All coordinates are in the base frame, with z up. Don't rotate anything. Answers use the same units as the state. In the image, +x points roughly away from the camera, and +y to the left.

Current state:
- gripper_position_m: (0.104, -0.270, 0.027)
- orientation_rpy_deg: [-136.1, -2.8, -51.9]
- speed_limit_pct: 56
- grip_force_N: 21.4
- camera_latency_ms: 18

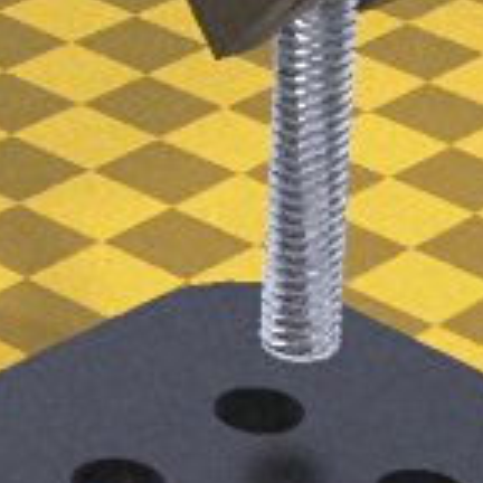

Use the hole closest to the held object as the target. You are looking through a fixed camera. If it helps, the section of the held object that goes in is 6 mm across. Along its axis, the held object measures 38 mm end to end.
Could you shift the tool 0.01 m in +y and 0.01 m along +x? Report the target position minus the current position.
(0.010, 0.010, 0.000)

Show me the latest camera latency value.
18 ms

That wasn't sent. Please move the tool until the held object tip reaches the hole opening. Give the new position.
(0.103, -0.267, 0.022)
